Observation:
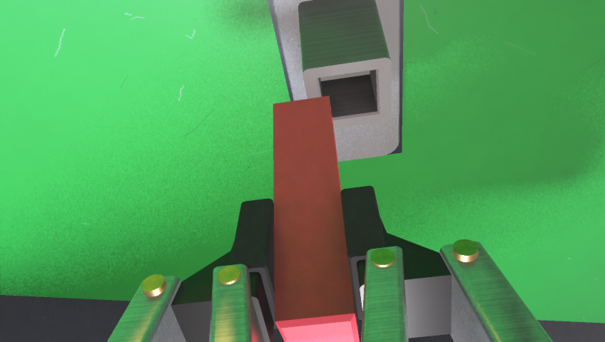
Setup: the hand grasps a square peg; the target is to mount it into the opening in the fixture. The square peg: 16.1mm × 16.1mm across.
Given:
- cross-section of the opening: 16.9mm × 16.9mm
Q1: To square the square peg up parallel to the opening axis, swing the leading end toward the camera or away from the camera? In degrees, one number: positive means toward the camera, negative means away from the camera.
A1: 0

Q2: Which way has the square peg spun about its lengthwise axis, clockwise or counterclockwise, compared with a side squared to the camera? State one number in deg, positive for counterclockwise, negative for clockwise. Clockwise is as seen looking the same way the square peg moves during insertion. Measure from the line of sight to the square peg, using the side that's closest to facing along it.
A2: 5

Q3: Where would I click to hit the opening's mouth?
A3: x=349, y=96

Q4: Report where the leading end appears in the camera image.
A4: x=304, y=117

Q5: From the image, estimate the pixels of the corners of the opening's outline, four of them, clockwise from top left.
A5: x=318, y=79, x=376, y=70, x=377, y=112, x=325, y=120

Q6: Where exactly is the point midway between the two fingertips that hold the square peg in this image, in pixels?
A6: x=311, y=224

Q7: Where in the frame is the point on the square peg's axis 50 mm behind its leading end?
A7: x=315, y=268

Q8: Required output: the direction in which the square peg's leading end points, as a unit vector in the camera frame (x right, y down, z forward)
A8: [-0.04, -0.77, 0.64]

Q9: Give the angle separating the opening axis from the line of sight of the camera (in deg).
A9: 42 degrees

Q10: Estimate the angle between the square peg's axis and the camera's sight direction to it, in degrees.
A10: 44 degrees

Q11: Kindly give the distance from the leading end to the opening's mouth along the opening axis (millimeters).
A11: 7.2 mm

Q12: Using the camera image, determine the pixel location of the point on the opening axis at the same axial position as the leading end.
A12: x=352, y=113

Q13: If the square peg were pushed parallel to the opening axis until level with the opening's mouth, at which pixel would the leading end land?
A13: x=303, y=100

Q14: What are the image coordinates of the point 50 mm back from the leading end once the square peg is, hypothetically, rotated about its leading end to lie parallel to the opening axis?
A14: x=315, y=268
